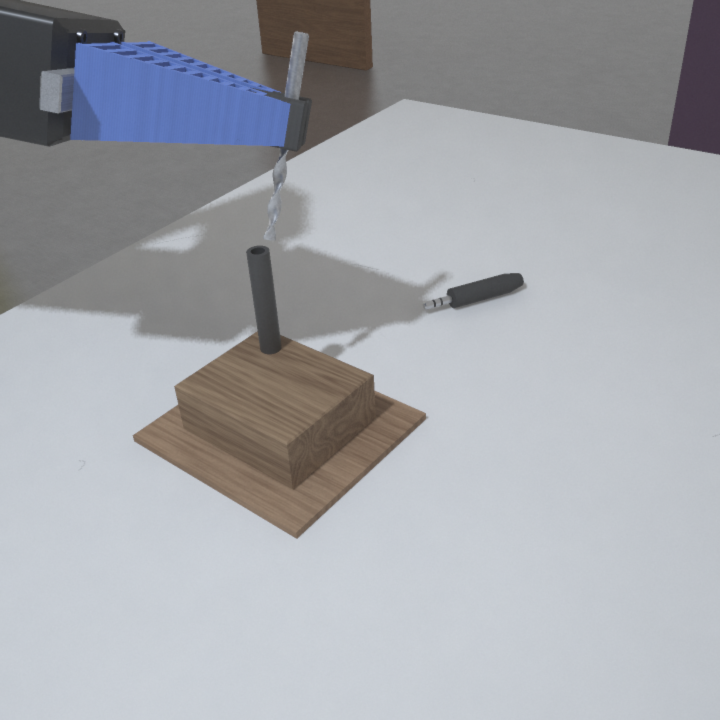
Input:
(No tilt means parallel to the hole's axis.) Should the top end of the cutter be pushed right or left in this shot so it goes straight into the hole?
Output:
Left.
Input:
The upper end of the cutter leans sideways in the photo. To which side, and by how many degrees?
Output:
Right, 16°
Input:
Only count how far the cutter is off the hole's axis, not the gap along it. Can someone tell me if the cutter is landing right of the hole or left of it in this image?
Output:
It's landing right of it.
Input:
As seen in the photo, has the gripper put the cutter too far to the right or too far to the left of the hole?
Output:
It has put it too far to the right.
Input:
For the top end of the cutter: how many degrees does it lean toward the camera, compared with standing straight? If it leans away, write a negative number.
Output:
-11°
